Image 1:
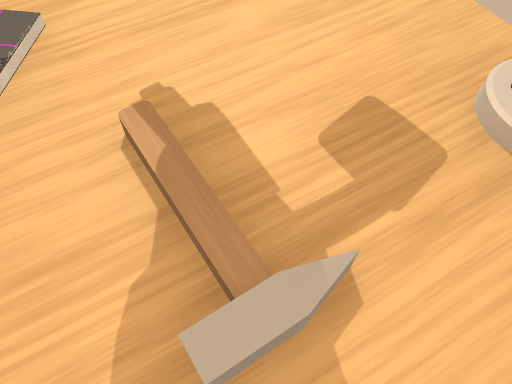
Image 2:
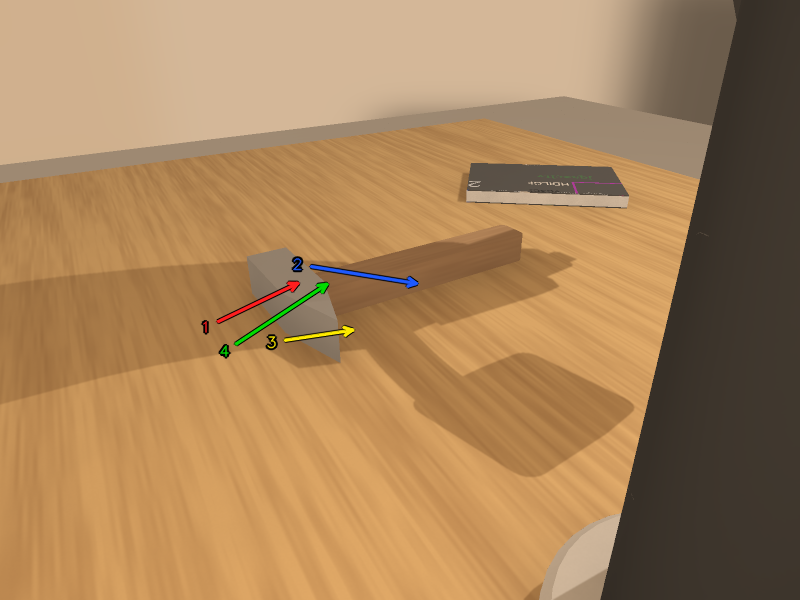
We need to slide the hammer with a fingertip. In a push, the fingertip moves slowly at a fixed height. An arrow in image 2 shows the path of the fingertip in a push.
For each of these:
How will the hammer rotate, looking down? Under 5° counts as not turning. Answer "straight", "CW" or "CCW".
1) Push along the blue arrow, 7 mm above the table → CW
